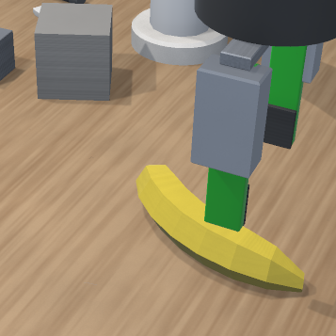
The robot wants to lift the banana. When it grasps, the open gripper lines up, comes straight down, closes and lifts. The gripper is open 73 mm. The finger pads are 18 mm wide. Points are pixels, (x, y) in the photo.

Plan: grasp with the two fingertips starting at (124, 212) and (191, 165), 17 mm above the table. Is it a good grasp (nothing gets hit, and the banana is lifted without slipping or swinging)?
No.
